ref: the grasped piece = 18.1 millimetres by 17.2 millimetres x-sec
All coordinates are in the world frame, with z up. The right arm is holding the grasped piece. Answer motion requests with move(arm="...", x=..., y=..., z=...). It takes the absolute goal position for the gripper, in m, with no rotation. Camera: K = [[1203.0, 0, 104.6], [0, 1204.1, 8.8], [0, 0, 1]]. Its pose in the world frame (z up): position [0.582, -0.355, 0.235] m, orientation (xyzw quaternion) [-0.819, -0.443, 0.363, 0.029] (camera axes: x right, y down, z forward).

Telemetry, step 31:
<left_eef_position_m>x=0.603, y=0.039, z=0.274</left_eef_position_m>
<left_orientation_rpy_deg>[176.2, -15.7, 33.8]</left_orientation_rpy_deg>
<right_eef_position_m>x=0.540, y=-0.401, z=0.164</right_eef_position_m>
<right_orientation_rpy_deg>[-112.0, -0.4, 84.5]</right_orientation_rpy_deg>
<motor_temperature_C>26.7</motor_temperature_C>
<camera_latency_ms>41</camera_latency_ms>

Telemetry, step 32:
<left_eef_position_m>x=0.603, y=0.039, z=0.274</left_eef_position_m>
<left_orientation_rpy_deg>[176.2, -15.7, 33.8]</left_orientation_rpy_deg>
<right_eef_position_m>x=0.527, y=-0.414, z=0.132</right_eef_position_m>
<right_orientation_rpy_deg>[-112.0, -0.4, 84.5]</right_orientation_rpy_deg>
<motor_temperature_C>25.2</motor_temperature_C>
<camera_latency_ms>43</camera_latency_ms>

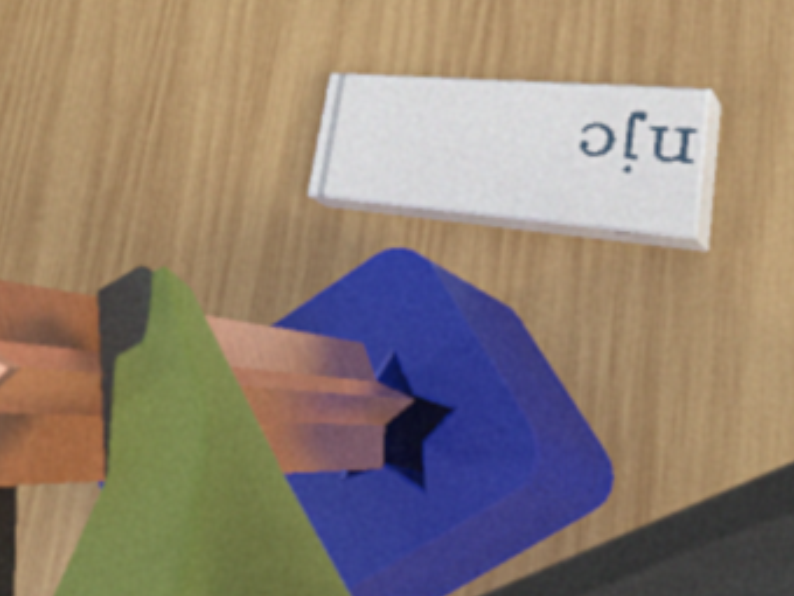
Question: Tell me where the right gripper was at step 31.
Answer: x=0.540, y=-0.401, z=0.164

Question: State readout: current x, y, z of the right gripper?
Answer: x=0.527, y=-0.414, z=0.132

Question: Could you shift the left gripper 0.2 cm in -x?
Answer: move(arm="left", x=0.601, y=0.039, z=0.274)
